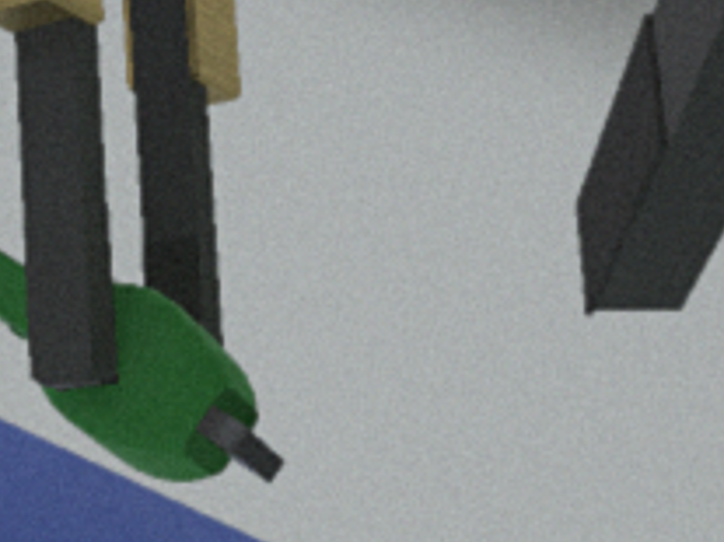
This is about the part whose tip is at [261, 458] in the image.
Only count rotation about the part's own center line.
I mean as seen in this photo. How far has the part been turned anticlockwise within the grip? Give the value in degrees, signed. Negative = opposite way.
-15
